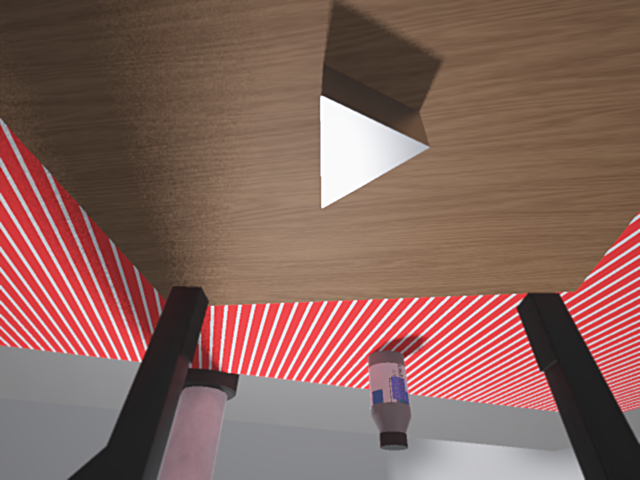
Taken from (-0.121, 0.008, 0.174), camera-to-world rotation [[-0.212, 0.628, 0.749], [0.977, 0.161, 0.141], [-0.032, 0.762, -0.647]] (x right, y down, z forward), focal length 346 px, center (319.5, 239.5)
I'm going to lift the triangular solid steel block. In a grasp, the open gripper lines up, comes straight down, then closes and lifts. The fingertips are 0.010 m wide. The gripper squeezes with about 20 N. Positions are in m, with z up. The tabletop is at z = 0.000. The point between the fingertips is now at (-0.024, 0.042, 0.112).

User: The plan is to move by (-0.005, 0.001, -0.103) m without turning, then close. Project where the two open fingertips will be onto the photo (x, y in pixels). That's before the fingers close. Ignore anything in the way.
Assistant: (255, 119) and (460, 120)

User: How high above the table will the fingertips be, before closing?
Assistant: 0.010 m

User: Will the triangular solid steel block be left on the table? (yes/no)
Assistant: no

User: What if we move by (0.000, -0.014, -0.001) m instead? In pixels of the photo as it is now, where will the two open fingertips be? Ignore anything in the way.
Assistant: (164, 286) and (483, 292)

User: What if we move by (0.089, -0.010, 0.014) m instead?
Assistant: (185, 406) and (396, 412)
